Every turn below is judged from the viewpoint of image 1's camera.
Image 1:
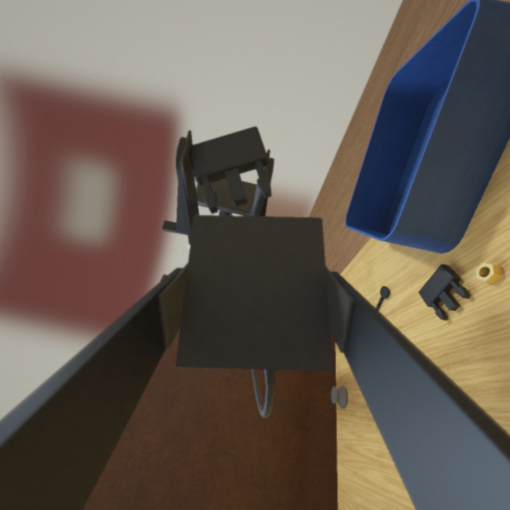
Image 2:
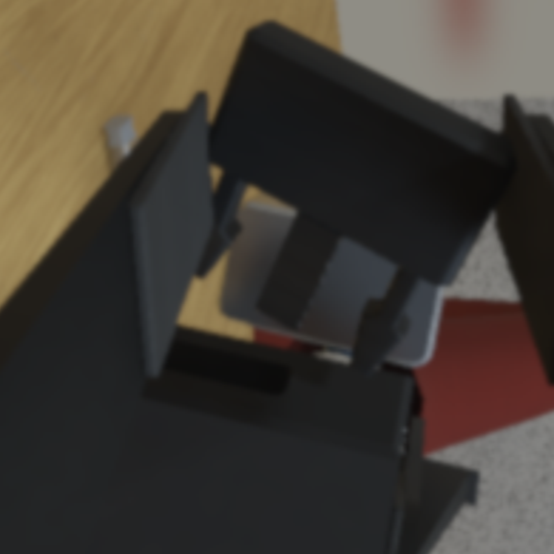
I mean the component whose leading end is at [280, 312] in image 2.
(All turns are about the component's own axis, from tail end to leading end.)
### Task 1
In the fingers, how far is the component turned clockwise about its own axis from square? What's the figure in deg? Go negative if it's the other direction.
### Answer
-17.0
